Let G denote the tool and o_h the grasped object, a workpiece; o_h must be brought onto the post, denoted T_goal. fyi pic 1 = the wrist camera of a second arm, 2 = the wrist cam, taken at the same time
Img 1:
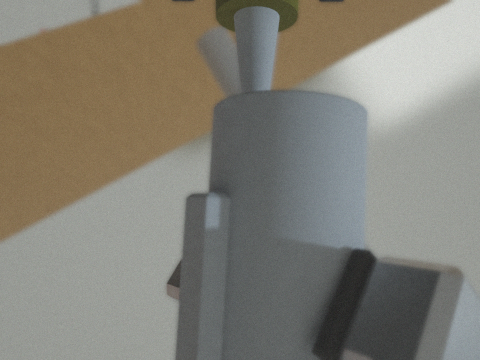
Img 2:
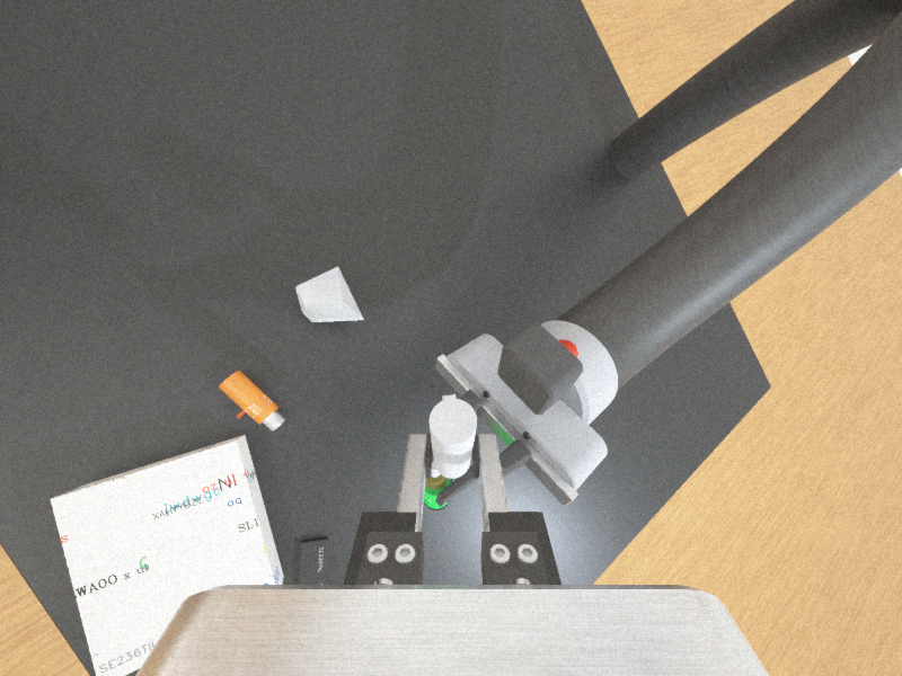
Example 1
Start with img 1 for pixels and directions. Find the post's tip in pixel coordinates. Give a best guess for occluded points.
[255, 96]

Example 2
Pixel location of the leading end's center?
[289, 112]

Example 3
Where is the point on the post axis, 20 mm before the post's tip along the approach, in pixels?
[253, 244]

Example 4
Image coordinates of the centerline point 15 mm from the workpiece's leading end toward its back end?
[283, 242]

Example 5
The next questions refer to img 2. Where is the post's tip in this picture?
[434, 465]

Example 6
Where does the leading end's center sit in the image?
[451, 459]

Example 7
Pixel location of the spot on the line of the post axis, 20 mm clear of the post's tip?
[433, 455]

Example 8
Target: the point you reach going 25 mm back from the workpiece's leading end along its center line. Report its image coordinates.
[452, 443]

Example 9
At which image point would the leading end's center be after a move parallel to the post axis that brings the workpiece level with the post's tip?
[451, 461]

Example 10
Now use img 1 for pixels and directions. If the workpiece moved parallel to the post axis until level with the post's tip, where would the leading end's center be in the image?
[289, 78]

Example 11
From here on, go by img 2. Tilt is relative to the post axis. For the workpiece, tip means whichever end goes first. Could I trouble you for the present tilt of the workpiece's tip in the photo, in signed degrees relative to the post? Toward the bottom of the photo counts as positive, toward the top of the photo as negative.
+2.0°

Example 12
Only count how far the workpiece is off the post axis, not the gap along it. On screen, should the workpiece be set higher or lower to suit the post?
lower

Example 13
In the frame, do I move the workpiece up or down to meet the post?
down

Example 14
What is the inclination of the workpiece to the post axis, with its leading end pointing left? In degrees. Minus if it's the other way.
-0.8
